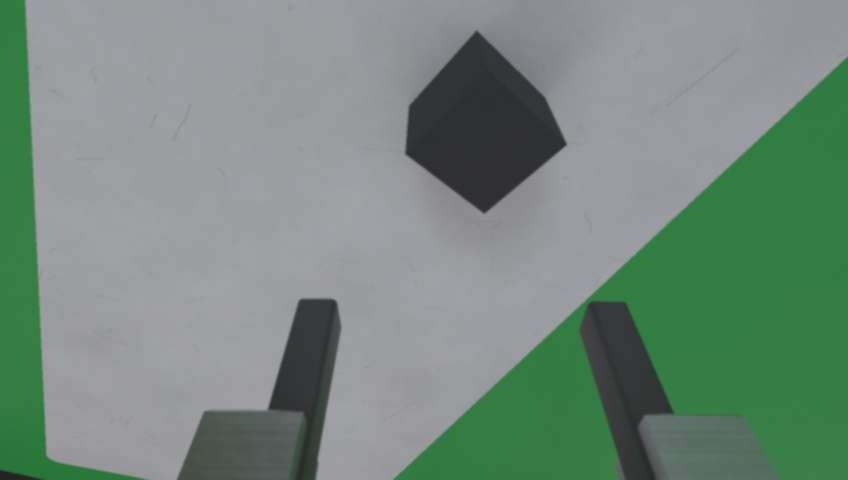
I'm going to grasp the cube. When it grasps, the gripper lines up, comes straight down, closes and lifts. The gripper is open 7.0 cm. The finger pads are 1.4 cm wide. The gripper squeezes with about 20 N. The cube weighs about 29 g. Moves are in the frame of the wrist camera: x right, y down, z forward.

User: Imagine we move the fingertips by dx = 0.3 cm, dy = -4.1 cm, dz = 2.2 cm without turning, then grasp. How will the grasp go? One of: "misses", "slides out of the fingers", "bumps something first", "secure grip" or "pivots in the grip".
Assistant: slides out of the fingers

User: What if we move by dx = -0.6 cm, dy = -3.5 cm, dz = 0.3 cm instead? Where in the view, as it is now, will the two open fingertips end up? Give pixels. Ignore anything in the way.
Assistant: (319, 193) and (557, 195)

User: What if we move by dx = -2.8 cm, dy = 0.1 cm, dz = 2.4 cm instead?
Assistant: (269, 304) and (474, 306)

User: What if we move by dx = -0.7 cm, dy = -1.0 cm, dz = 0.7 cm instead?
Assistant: (319, 277) and (549, 279)

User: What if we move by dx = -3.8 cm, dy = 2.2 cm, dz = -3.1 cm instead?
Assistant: (144, 436) and (458, 439)
